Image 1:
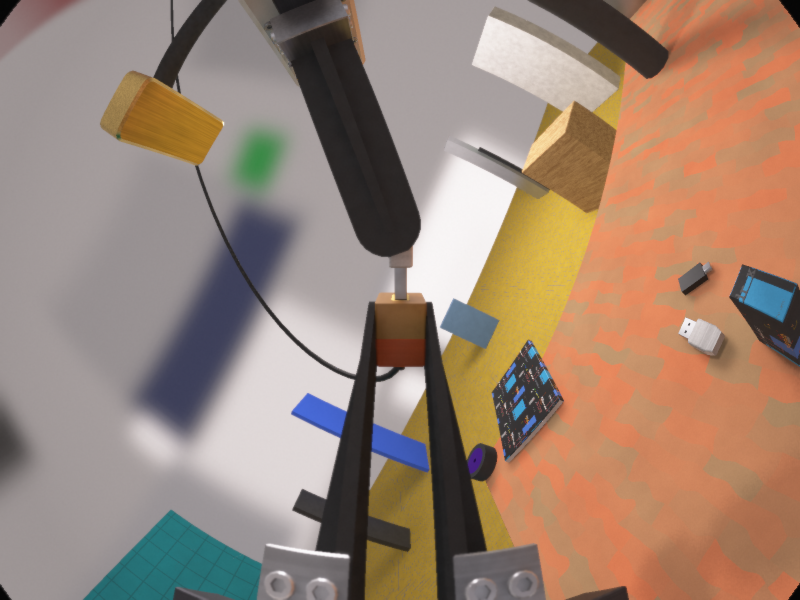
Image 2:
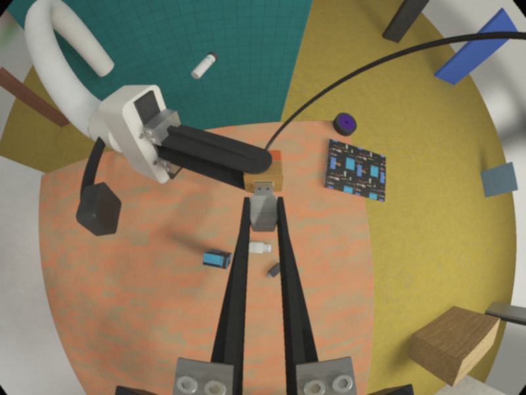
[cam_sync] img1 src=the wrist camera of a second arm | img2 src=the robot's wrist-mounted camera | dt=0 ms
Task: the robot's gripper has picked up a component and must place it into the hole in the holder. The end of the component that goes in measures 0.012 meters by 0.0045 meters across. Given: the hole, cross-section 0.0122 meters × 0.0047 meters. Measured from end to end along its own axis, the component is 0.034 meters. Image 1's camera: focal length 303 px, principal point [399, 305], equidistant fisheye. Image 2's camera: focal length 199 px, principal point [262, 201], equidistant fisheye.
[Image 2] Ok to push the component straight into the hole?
Yes. It's lined up and straight, so slide it straight in.
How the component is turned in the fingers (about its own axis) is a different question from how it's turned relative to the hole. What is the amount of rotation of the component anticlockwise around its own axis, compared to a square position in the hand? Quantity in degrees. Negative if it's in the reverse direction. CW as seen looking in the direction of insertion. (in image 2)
0
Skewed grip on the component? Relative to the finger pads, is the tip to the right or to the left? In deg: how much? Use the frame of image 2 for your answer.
0°
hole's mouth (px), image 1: [400, 297]
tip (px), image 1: [400, 296]
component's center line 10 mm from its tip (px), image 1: [400, 271]
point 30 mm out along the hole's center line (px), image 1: [400, 220]
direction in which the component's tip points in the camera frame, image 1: [0.00, 0.98, 0.20]
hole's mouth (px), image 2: [263, 183]
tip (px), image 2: [263, 184]
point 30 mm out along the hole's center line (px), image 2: [263, 223]
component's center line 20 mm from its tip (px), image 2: [263, 209]
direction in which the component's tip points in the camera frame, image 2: [0.00, -0.84, 0.55]
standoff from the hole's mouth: 0.2 mm
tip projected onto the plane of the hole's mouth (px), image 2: [263, 183]
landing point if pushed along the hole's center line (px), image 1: [400, 297]
